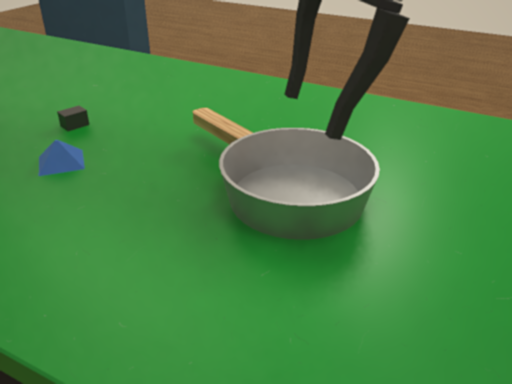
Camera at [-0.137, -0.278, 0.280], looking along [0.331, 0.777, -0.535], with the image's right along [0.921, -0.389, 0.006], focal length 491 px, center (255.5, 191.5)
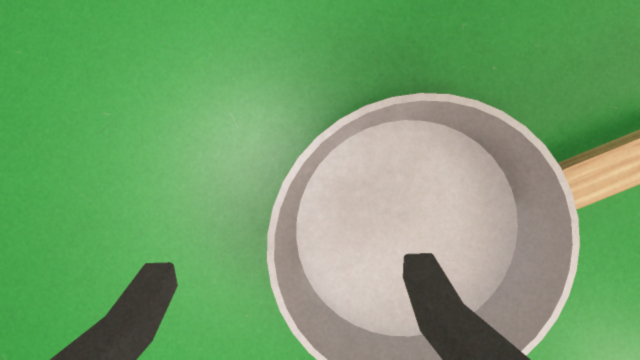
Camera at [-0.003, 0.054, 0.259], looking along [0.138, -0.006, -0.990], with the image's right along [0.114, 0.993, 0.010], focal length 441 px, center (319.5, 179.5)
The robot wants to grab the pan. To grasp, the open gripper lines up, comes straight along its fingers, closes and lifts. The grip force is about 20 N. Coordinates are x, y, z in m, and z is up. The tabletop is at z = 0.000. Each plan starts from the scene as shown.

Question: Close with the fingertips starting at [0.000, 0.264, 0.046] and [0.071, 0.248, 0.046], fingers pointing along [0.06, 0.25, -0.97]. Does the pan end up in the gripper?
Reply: No.

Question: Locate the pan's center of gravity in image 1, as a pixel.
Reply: [292, 183]

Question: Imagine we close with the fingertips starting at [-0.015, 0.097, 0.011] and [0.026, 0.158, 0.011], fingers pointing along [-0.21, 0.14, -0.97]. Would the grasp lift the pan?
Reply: No
